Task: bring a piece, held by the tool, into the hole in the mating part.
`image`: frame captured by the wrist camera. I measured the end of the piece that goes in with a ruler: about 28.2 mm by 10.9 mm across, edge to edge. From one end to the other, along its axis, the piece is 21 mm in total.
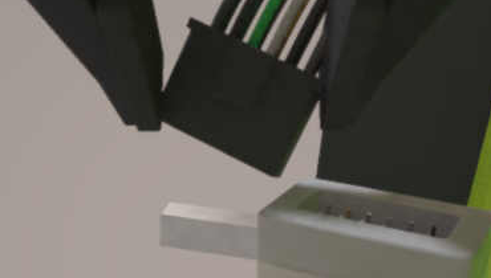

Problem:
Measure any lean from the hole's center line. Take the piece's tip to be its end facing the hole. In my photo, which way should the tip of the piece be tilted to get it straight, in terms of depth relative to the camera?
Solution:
Away from the camera

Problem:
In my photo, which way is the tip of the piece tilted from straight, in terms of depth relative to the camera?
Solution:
Toward the camera

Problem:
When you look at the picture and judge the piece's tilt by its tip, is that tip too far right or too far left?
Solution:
The tip is too far left.

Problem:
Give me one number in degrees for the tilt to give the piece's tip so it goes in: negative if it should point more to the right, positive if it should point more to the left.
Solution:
-25°

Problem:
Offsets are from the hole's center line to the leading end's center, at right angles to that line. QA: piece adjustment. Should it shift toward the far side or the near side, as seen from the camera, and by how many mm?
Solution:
Near side, 13 mm

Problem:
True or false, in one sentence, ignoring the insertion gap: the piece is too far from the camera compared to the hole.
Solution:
True, it is too far from the camera.

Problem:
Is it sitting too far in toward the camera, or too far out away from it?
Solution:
Too far out away from it

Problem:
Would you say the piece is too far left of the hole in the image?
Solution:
Yes
